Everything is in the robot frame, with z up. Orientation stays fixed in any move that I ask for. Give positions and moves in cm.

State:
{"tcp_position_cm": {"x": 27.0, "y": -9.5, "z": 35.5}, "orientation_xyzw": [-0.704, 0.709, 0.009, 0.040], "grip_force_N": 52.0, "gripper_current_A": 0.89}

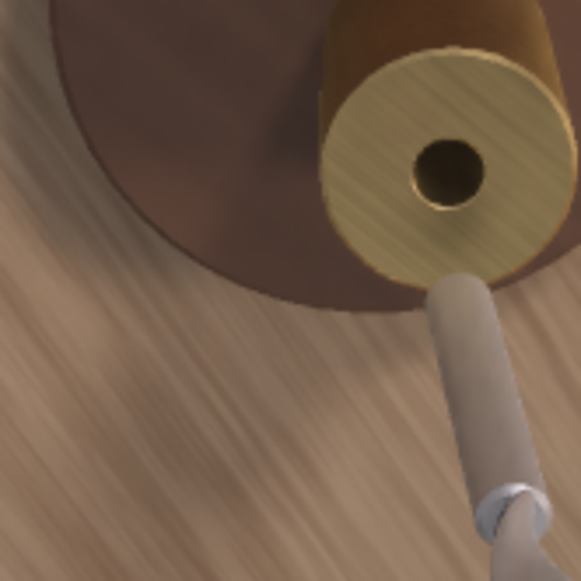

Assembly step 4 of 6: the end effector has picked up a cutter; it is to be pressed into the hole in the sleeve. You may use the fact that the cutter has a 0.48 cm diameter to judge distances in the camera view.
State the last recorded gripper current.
0.89 A
